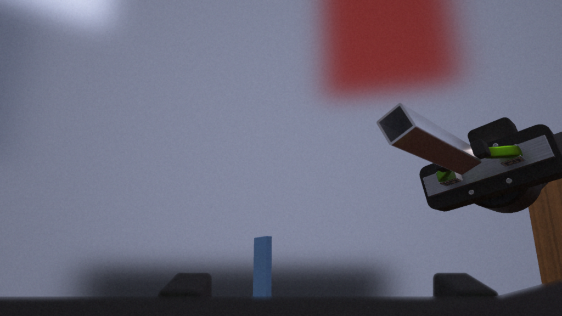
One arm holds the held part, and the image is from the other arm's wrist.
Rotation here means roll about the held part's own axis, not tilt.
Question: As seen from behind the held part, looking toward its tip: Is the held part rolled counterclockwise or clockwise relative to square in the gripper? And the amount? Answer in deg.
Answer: clockwise, 15 degrees

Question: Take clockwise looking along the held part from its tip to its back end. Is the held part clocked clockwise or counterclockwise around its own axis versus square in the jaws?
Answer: counterclockwise

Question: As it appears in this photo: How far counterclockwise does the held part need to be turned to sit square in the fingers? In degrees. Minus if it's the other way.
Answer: -15

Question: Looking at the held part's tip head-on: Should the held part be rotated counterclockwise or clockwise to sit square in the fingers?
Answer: clockwise
